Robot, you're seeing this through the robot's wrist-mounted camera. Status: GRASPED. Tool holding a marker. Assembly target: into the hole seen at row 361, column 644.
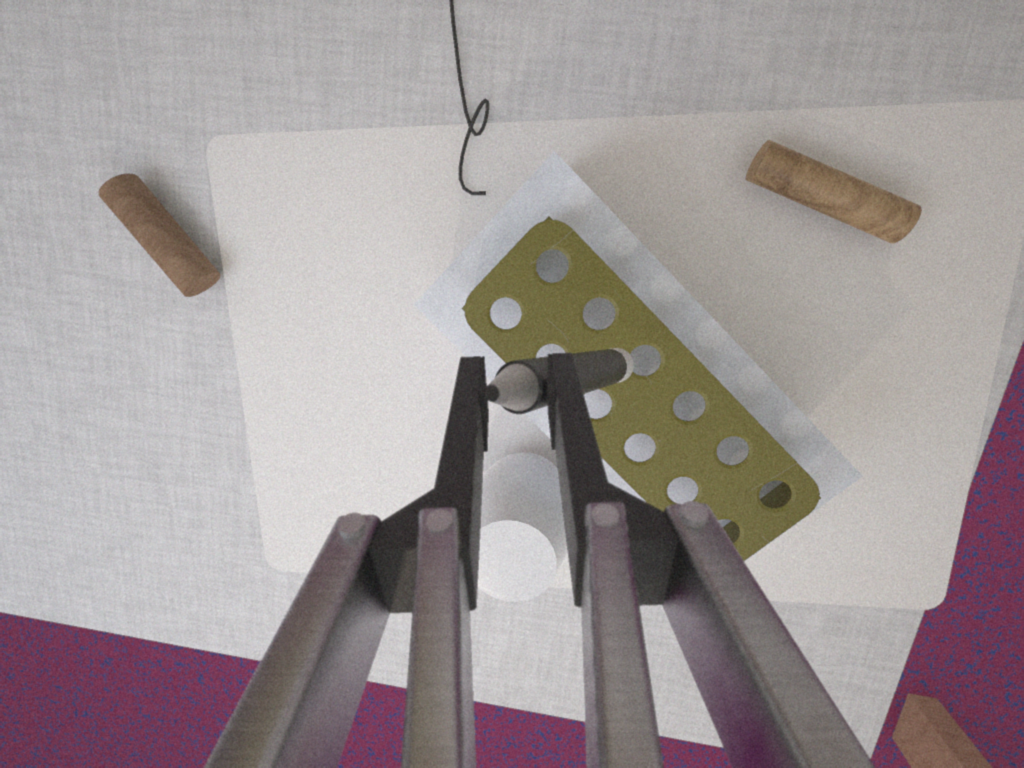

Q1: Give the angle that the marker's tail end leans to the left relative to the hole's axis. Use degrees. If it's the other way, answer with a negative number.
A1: 20.5
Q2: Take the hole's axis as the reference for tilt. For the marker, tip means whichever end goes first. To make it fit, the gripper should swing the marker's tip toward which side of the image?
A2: Left
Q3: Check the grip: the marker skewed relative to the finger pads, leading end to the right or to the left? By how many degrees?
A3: Right, 26.6°
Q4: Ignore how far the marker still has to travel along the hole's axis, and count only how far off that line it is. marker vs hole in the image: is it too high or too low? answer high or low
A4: high
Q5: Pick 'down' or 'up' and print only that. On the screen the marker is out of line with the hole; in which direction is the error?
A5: up
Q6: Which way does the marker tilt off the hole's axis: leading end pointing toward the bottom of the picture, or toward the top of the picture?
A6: Down
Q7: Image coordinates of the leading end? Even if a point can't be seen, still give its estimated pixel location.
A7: (617, 365)
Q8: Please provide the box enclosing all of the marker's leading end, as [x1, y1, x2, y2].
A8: [603, 350, 631, 379]
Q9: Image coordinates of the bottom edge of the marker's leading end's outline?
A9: (615, 379)
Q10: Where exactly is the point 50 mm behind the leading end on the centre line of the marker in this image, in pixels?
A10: (577, 373)
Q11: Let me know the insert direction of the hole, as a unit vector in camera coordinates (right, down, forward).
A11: [0.12, -0.25, 0.96]
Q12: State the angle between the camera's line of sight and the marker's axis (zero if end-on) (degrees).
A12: 16.1°
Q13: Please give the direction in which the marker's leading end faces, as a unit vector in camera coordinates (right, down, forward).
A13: [0.46, -0.09, 0.88]
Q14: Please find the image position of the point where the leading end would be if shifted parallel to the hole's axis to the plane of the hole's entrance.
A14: (612, 352)
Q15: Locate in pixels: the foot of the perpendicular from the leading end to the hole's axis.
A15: (653, 374)
